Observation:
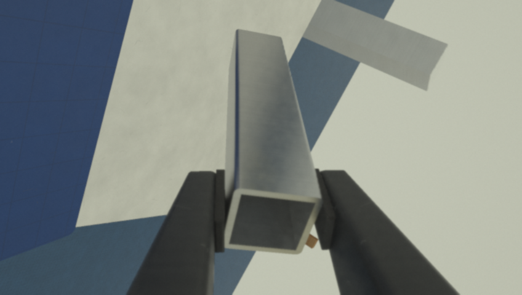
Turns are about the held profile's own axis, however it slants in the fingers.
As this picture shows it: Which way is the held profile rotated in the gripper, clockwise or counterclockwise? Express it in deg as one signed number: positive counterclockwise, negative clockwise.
-9
